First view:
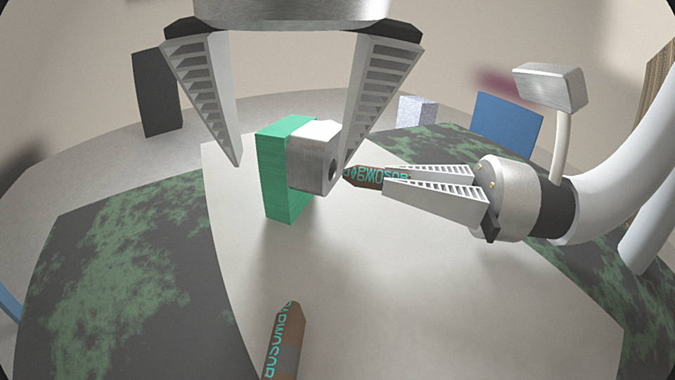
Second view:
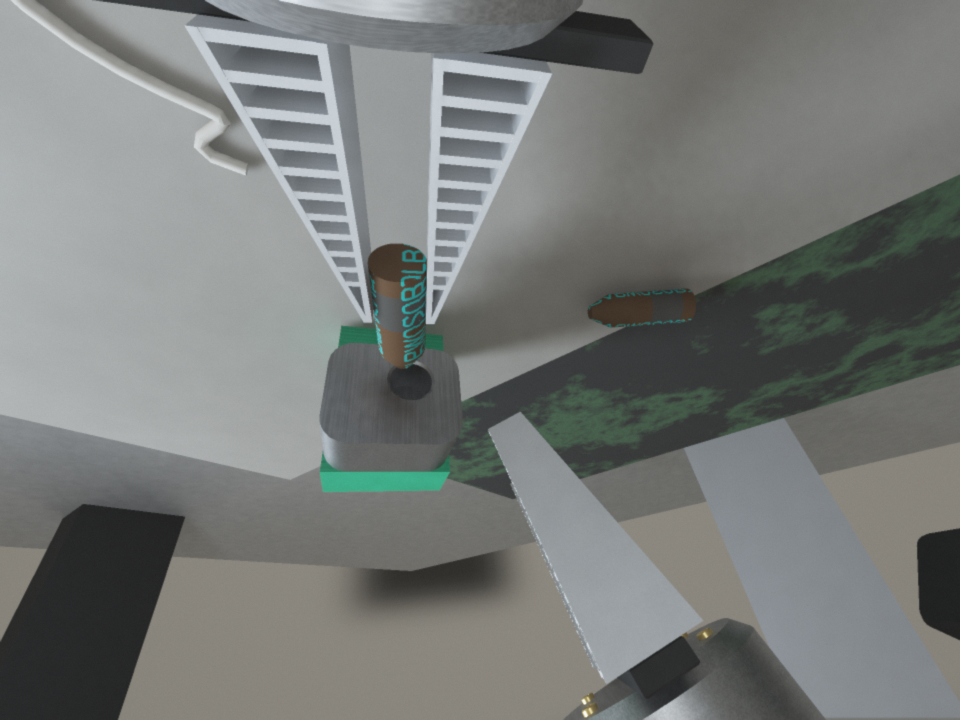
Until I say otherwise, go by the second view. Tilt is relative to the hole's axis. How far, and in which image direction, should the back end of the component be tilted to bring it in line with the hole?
8° to the right
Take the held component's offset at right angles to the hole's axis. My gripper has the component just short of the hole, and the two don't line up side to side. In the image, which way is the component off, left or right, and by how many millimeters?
Left, 5.4 mm
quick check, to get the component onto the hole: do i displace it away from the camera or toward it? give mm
toward the camera, 3.5 mm
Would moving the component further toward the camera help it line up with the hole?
Yes
